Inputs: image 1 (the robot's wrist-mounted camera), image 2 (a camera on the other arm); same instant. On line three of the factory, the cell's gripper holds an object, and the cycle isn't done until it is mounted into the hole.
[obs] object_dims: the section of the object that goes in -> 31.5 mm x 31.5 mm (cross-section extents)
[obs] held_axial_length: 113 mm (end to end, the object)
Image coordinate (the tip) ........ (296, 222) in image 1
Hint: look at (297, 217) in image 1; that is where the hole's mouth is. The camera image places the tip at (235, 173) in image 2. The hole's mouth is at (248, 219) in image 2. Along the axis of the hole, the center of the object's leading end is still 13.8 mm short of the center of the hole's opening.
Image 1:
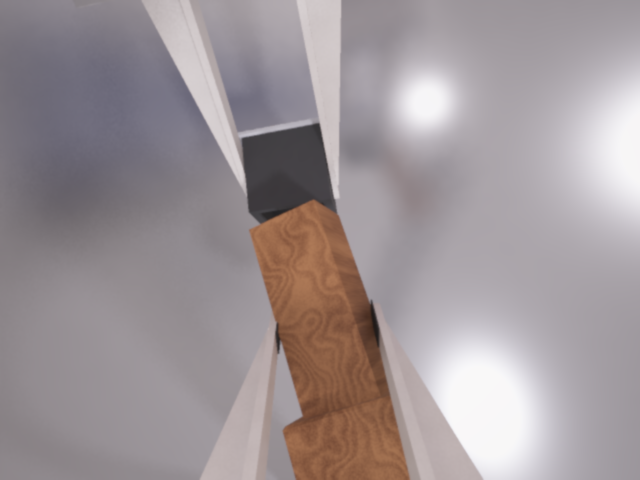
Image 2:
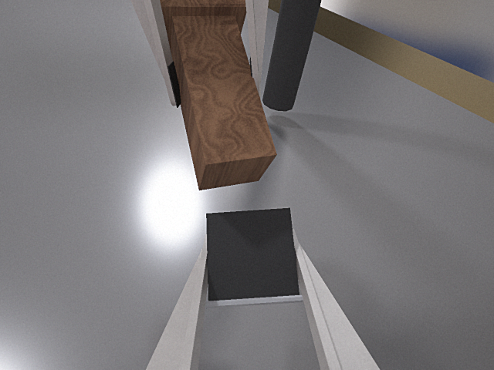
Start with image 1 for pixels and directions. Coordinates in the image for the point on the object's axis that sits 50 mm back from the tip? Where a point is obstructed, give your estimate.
(331, 330)

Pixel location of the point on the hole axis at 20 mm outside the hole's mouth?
(301, 252)

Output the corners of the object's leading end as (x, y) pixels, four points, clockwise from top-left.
(248, 229), (313, 199), (338, 215), (281, 240)

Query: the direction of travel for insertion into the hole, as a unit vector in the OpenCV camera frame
[-0.13, -0.96, 0.24]

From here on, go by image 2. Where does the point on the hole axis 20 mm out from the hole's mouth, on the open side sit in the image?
(246, 185)

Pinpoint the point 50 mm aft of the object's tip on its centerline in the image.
(212, 84)

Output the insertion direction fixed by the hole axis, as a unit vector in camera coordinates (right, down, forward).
[0.06, 0.95, -0.32]

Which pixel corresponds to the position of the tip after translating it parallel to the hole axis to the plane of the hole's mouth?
(237, 202)

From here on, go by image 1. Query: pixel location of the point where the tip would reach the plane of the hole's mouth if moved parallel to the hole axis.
(292, 193)

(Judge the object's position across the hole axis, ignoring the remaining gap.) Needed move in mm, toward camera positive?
-37.4 mm

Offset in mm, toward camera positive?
37.4 mm

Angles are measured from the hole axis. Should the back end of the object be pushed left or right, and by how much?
Left, 10.2°

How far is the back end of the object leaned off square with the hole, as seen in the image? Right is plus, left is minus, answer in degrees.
10.2°

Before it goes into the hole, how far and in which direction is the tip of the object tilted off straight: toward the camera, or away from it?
2.6° away from the camera

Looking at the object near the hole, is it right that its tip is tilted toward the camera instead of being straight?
No

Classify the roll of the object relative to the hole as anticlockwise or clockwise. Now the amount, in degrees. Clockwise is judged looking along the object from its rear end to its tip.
anticlockwise, 14.3°

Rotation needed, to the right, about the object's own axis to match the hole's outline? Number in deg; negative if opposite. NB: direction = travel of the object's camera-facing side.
14.3

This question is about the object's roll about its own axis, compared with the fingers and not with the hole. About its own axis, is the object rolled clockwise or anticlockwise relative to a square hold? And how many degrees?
anticlockwise, 21.1°
